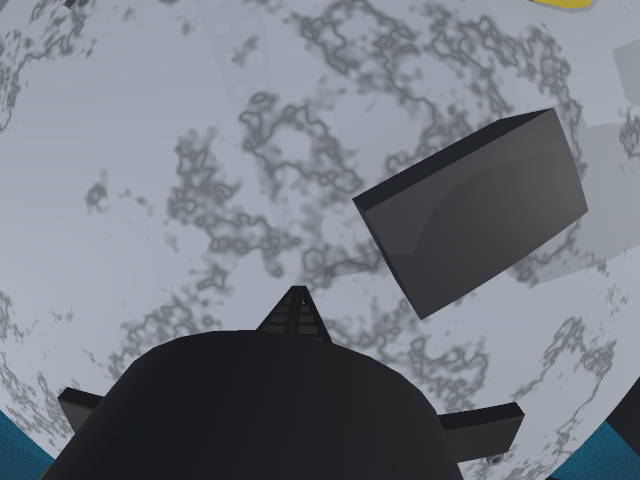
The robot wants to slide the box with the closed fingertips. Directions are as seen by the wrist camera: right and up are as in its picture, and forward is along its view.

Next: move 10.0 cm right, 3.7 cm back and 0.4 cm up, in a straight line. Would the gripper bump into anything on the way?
Yes

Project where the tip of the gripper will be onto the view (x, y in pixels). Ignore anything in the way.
(543, 286)

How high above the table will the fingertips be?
5.0 cm

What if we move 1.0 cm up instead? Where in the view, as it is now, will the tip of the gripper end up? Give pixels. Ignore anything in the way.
(299, 269)

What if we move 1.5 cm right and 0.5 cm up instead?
(331, 280)

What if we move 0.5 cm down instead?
(299, 301)
